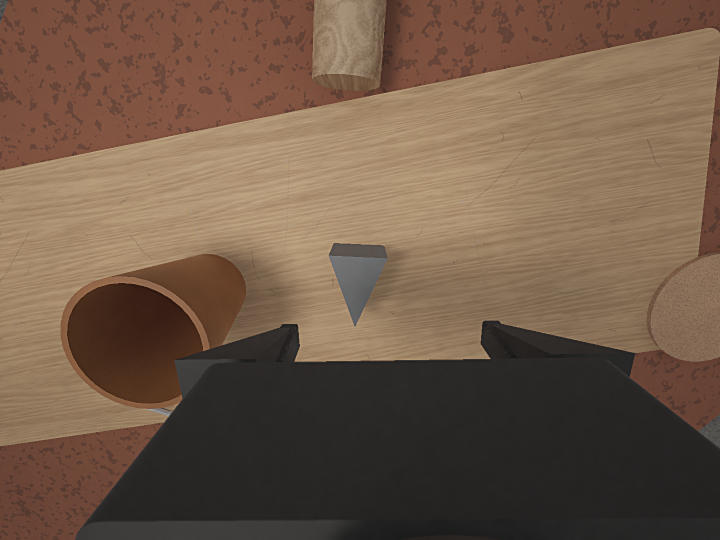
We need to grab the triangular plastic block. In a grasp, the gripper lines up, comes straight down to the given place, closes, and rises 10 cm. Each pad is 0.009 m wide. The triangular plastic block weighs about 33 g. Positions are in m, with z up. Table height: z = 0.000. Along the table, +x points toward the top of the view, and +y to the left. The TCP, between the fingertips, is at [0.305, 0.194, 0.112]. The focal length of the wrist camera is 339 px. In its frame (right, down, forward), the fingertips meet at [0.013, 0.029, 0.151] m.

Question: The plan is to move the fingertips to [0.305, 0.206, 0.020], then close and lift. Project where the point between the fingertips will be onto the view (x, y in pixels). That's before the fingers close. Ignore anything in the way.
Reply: [363, 274]

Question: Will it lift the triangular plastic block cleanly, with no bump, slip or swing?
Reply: Yes
